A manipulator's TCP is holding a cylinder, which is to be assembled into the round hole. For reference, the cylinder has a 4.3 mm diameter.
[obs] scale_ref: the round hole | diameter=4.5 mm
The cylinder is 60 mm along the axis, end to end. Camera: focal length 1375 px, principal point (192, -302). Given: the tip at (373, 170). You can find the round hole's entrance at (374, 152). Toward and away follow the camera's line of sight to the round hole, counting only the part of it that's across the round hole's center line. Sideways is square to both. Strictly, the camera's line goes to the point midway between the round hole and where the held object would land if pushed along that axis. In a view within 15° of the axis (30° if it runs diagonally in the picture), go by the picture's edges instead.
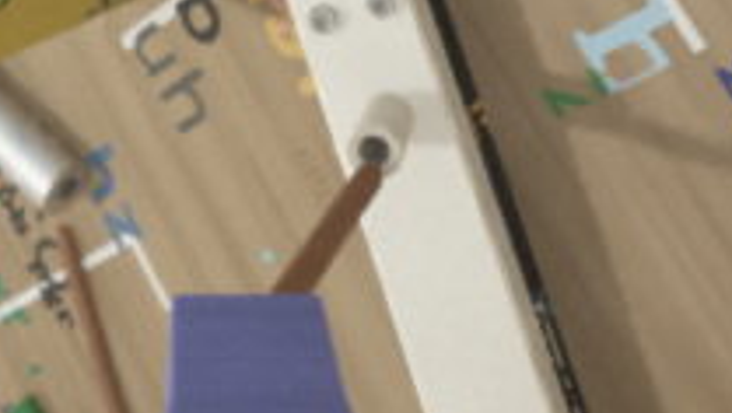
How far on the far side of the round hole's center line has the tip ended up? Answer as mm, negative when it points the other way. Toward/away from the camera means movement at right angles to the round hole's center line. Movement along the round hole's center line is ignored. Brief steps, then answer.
Tip at (373, 170), round hole at (374, 152)
Gap along the axis ≈ 0.4 mm
Pushed straight in, it lands at (374, 169)
Its miss has a component of 15.7 px away from the camera
Scale that way ≈ 6.7 px/mm
Offset = 15.7 / 6.7 = 2.3 mm
Final answer: 2.3
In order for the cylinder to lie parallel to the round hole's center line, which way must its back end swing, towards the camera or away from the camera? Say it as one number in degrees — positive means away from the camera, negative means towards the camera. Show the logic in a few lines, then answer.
Tip at (373, 170)
30 mm back along its center line: (301, 276)
If it were straight, that would be at (341, 251)
The difference has a component of 43.1 px away from the camera
At about 7.76 px/mm, that's 43.1 / 7.76 = 5.6 mm
Its back end leans asin(5.6 / 30) = 11° that way, so its tip points towards the camera
Final answer: -11
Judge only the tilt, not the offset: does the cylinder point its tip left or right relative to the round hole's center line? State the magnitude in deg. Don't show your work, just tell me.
6° right
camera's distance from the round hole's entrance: 21.1 cm
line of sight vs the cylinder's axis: 32°
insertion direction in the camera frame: [0.26, 0.00, 0.97]
